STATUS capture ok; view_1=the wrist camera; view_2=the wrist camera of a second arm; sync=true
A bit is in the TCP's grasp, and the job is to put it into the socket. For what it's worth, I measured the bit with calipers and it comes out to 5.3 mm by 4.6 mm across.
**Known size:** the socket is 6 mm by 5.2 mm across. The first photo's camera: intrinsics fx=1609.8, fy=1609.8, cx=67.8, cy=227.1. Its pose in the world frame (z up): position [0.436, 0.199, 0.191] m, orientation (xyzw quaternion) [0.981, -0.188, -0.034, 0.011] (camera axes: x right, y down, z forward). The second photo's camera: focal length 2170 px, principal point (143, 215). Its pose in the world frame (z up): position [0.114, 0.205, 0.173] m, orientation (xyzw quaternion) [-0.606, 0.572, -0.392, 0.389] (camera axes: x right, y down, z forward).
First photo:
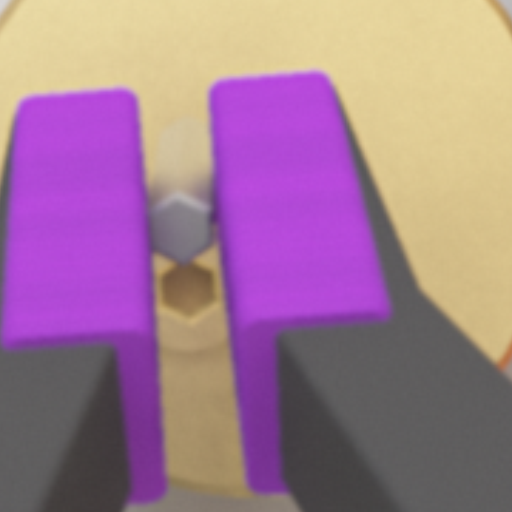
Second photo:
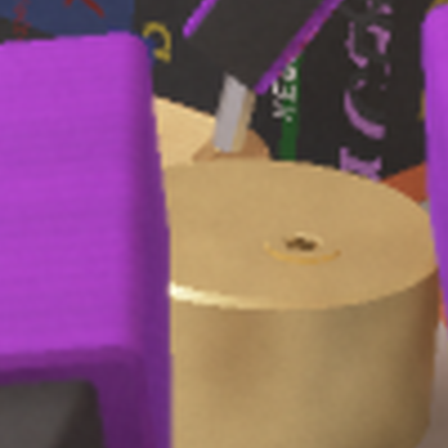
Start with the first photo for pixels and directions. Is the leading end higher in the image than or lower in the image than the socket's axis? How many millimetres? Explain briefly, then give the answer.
Leading end at (188, 143), socket at (188, 289)
Gap along the axis ≈ 14.0 mm
Pushed straight in, it lands at (186, 145)
Its miss has a component of 143.1 px up in the image
Scale that way ≈ 10.29 px/mm
Offset = 143.1 / 10.29 = 13.9 mm
So: higher, 13.9 mm
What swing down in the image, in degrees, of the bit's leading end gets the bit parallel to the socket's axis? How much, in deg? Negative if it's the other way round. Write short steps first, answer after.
Leading end at (188, 143)
30 mm back along its center line: (180, 222)
If it were straight, that would be at (193, 135)
The difference has a component of 86.4 px down in the image
At about 14.28 px/mm, that's 86.4 / 14.28 = 6.1 mm
Its tail end leans asin(6.1 / 30) = 12° that way, so its leading end points up in the image
So: +12
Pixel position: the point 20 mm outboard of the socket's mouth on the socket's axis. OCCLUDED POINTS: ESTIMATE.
(190, 306)
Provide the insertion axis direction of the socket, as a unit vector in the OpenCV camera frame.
[0.06, -0.03, 1.00]
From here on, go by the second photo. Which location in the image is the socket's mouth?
(303, 242)
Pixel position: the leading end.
(226, 146)
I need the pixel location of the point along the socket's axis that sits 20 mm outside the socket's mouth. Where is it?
(310, 125)
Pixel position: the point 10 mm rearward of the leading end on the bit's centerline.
(240, 91)
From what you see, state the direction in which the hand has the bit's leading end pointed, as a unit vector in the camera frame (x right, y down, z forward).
[-0.20, 0.85, 0.48]
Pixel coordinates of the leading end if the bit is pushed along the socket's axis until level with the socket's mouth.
(222, 226)
